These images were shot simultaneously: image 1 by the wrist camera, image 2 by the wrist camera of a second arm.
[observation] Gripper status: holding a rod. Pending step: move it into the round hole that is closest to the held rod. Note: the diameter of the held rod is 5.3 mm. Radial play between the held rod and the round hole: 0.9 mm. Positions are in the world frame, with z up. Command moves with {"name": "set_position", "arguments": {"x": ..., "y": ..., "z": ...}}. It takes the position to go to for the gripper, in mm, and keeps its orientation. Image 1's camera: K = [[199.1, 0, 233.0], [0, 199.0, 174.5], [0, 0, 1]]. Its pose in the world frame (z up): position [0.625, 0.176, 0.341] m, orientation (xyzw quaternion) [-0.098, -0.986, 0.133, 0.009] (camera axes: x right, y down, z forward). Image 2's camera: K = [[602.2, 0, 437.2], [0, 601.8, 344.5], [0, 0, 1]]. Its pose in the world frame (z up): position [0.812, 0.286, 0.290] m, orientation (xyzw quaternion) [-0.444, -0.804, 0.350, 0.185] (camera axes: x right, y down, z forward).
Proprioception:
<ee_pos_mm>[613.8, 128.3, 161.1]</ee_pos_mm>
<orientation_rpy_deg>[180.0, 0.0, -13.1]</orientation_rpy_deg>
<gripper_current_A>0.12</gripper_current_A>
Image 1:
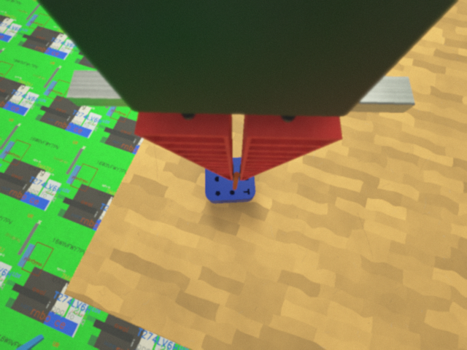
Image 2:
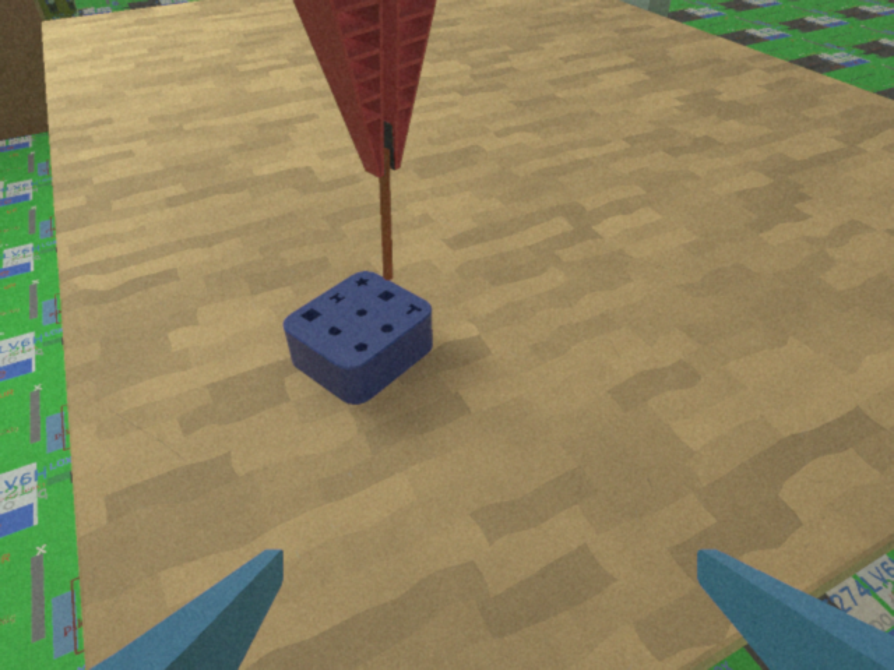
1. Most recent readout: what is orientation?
[180.0, 0.0, -13.1]
